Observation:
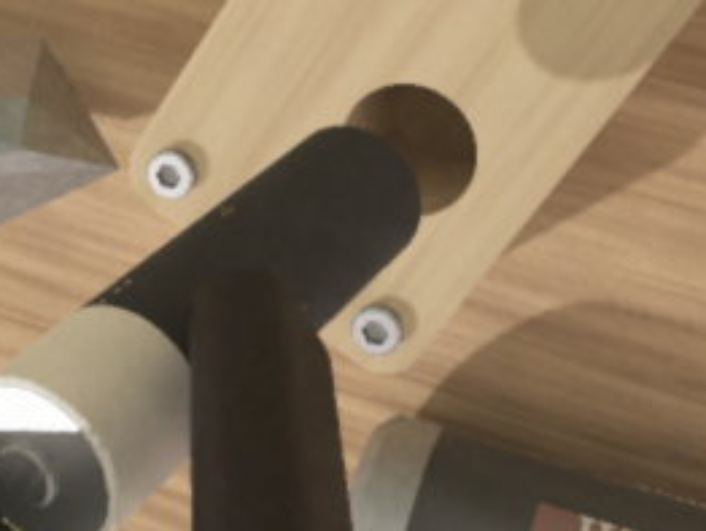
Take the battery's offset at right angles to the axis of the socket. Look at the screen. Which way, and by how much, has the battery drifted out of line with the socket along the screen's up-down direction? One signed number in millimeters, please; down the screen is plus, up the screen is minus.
-1.4 mm

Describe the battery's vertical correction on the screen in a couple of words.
Move it down

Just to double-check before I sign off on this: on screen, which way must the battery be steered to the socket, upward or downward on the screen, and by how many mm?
Downward, 1.4 mm

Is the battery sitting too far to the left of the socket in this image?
Yes

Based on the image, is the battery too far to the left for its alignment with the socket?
Yes

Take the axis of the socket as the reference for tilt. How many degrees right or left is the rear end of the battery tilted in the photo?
12° left.

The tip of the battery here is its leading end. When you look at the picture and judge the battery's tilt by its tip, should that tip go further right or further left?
The tip should go further left.

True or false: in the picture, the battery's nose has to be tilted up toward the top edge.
False
